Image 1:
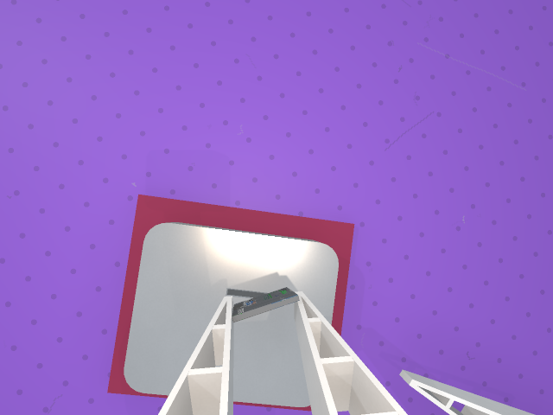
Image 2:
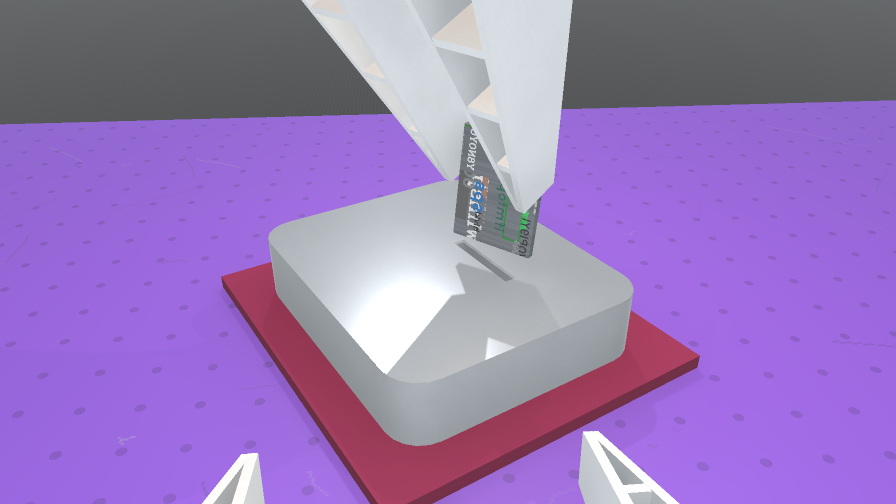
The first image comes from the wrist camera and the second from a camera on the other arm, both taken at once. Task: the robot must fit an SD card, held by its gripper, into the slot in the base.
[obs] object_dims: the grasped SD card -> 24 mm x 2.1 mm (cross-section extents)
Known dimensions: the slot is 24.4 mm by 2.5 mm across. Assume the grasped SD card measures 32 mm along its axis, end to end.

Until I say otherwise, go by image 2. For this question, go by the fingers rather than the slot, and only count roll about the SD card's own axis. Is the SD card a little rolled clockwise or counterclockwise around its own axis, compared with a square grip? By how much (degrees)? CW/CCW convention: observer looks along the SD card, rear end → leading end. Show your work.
Across its leading end, its midline runs from (455,231) to (530,257)
Square in the fingers, that would run from (461,228) to (524,260)
So it's rolled about 14° counterclockwise
So: Counterclockwise, 14°
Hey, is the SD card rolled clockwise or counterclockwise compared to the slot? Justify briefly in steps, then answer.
Across its leading end, its midline runs from (455,231) to (530,257)
Matched to the slot, that would run from (467,227) to (518,262)
So it's rolled about 24° counterclockwise
So: Counterclockwise
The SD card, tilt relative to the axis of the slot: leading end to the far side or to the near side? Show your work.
If it were straight, the SD card would be seen about 61° from end-on
It's seen about 65° from end-on
Its rear end leans 65 - 61 = 4° to the far side, so its leading end points to the near side
So: Near side
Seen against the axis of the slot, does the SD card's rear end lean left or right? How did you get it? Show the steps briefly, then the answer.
Leading end at (491,244)
10 mm back along its center line: (495,211)
If it were straight, that would be at (492,212)
The difference has a component of 3.3 px right
At about 3.71 px/mm, that's 3.3 / 3.71 = 0.9 mm
Its rear end leans asin(0.9 / 10) = 5° that way, so its leading end points left
So: Right
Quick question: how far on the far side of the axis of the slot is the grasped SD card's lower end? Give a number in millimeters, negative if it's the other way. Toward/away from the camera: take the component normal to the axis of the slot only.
-1.9
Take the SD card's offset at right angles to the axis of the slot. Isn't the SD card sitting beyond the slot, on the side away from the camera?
No
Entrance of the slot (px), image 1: (254,295)
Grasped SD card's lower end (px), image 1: (261,297)
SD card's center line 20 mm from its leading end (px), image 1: (264,303)
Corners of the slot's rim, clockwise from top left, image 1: (227,289), (281,295), (280,301), (227,294)
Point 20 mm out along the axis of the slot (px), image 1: (255,306)
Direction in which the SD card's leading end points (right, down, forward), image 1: [-0.09, 0.16, 0.98]
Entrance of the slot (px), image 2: (483,259)
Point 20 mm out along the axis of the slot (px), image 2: (485,195)
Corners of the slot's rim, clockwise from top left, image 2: (456,243), (463,240), (513,277), (505,280)
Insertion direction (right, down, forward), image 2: [0.00, 0.87, 0.50]
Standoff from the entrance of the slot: 6.2 mm
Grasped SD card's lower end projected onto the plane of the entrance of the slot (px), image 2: (491,263)
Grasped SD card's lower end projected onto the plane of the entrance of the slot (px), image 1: (260,294)
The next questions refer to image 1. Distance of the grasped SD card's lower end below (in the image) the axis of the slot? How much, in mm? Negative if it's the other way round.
-0.2
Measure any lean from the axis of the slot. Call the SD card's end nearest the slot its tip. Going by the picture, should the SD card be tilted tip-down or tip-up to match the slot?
tip-up
